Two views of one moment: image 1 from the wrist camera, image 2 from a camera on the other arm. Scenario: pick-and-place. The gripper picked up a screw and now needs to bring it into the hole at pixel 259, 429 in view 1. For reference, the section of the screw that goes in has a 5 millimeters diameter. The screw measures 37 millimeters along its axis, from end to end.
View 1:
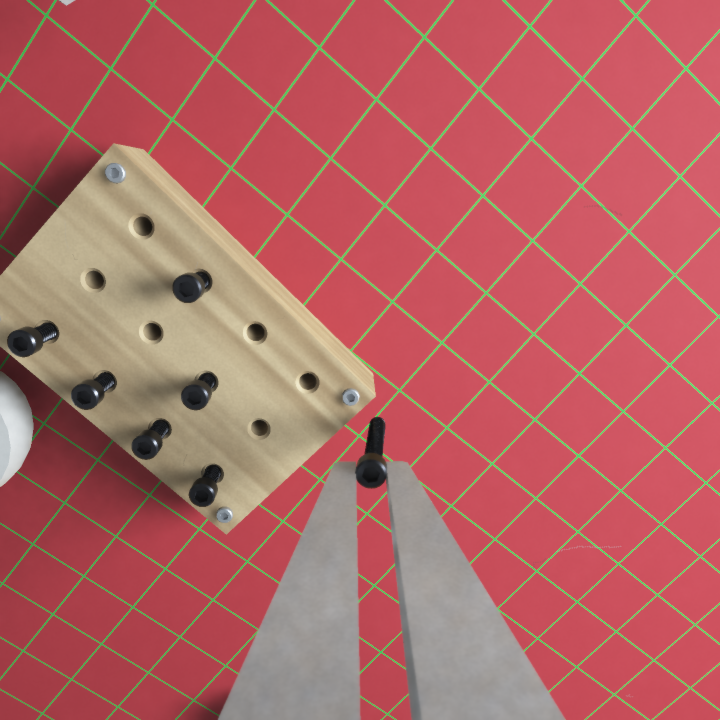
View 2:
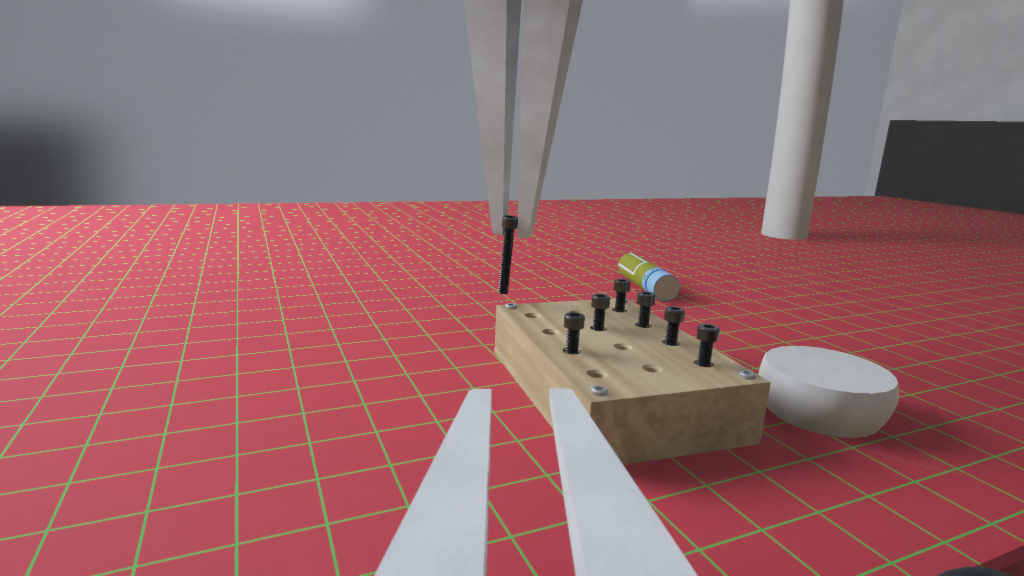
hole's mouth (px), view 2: x=577, y=312
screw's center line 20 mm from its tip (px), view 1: x=374, y=448
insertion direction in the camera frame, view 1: [-0.01, -0.28, 0.96]
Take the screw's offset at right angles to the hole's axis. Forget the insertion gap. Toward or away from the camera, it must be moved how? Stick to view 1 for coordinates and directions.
Away from the camera
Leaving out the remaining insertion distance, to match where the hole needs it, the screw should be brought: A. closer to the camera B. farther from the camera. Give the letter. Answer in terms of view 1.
B
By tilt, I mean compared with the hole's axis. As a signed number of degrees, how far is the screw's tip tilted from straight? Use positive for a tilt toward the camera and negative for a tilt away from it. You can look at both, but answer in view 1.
-2°
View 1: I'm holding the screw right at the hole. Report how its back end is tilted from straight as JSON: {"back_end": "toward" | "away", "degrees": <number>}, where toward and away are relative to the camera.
{"back_end": "toward", "degrees": 2}
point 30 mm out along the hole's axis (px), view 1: x=241, y=473
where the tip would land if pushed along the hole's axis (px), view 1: x=377, y=418
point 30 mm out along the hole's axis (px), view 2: x=582, y=248
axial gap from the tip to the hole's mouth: 4.2 mm
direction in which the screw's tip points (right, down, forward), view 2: [-0.10, 0.93, 0.34]
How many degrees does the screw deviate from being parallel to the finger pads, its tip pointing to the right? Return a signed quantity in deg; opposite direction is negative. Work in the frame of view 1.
+5
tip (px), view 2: x=503, y=292
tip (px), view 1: x=377, y=423
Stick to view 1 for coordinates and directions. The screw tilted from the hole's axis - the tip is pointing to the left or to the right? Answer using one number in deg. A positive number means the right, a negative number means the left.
+5
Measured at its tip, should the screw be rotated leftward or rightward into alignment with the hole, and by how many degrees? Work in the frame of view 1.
Leftward, 5°
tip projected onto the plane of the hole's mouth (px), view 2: x=502, y=301
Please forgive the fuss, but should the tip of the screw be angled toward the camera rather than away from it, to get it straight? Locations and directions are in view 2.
Yes
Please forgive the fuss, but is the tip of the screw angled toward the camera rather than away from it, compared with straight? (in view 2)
No
